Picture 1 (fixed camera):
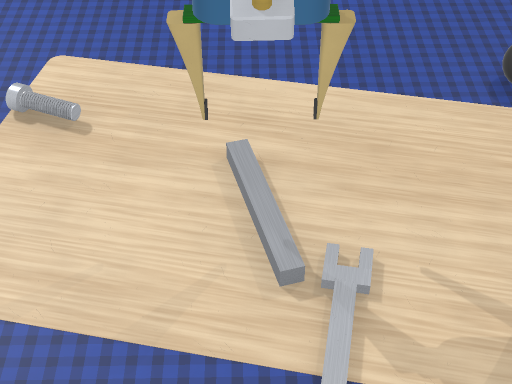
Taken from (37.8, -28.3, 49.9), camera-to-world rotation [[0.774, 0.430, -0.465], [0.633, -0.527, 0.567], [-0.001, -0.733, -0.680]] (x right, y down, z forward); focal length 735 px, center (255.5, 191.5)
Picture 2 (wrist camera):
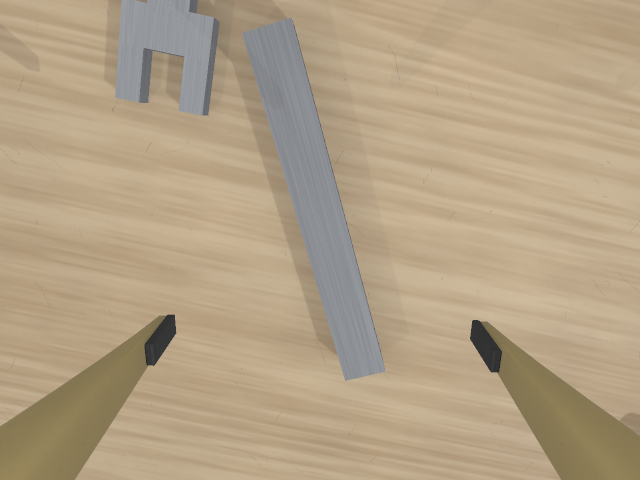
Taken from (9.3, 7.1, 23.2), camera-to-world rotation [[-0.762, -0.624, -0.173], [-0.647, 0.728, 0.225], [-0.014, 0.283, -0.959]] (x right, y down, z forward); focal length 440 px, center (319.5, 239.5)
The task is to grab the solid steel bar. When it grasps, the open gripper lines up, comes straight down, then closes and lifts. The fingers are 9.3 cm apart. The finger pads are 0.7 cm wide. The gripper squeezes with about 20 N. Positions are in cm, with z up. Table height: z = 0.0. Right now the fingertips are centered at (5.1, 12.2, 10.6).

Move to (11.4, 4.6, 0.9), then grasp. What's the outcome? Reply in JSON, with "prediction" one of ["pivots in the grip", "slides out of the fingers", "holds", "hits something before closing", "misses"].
{"prediction": "pivots in the grip"}

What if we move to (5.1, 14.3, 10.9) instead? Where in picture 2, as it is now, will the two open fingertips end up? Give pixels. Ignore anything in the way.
(135, 372) and (425, 378)

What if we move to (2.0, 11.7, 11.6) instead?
(257, 387) and (564, 394)

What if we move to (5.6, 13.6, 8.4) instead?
(163, 314) and (415, 319)
